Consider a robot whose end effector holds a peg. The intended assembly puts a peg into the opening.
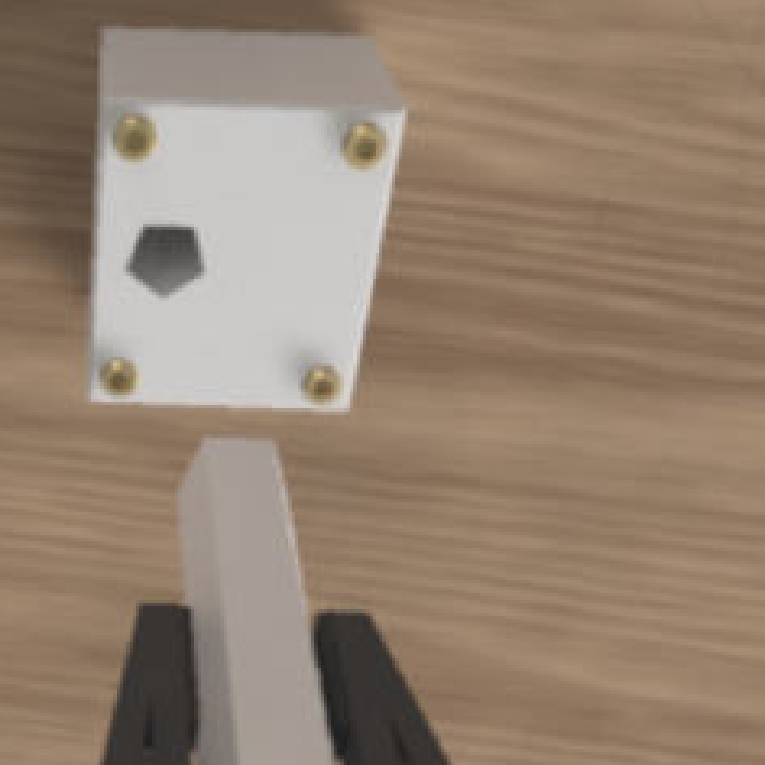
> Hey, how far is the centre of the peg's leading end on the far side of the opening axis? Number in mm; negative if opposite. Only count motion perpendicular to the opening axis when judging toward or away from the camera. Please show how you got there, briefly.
Tip at [233, 478], opening at [166, 259]
Gap along the axis ≈ 76.7 mm
Pushed straight in, it lands at [199, 210]
Its miss has a component of 43.5 px to the near side
Scale that way ≈ 6.06 px/mm
Offset = 43.5 / 6.06 = 7.2 mm
So: -7.2
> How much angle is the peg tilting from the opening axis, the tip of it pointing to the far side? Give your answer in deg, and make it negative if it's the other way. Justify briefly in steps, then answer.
If it were straight, the peg would be seen about 33° from end-on
It's seen about 33° from end-on
Its tail end leans 33 - 33 = 0°
So: 0
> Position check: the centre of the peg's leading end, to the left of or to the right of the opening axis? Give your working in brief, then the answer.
Tip at [233, 478], opening at [166, 259]
Gap along the axis ≈ 76.7 mm
Pushed straight in, it lands at [199, 210]
Its miss has a component of 37.5 px right
Scale that way ≈ 6.37 px/mm
Offset = 37.5 / 6.37 = 5.9 mm
So: right
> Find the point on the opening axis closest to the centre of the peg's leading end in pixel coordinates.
[186, 536]
